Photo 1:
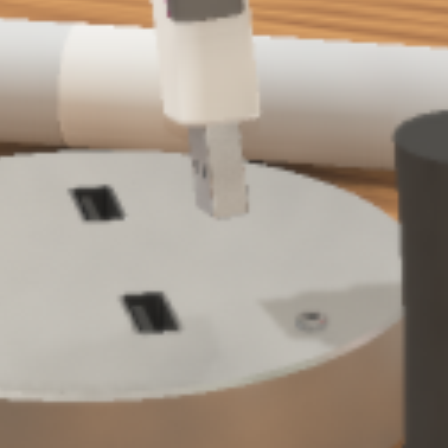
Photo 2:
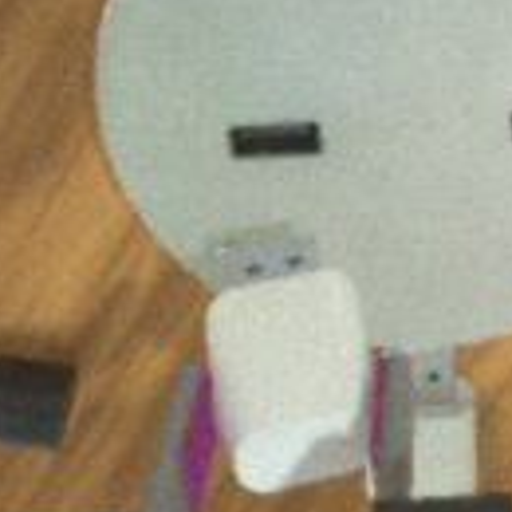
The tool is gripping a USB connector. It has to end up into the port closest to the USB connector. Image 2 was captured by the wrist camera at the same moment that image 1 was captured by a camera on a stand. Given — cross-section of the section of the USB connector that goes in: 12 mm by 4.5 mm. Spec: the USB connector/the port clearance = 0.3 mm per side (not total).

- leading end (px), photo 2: (271, 254)
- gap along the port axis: 12.9 mm
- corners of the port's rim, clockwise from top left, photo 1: (121, 296), (160, 293), (179, 330), (139, 333)
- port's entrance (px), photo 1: (150, 313)
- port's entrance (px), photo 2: (275, 139)
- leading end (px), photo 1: (222, 211)
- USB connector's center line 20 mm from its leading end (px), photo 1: (205, 52)

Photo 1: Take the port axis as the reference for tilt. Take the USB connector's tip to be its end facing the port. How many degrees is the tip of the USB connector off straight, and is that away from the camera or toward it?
12°, toward the camera

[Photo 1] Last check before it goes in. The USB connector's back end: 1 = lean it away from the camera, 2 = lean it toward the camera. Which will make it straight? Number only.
2
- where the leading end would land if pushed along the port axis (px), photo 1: (223, 307)
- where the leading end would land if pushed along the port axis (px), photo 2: (282, 195)
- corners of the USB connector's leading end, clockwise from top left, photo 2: (224, 249), (314, 231), (318, 259), (228, 278)
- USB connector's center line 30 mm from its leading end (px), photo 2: (299, 408)

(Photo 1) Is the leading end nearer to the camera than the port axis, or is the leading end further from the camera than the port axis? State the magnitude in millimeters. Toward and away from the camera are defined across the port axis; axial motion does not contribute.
further, 1.7 mm

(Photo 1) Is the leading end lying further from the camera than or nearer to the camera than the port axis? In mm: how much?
further, 1.7 mm

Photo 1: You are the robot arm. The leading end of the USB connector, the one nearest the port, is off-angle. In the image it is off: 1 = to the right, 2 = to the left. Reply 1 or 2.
1

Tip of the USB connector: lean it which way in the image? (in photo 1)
Left
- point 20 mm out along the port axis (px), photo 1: (148, 163)
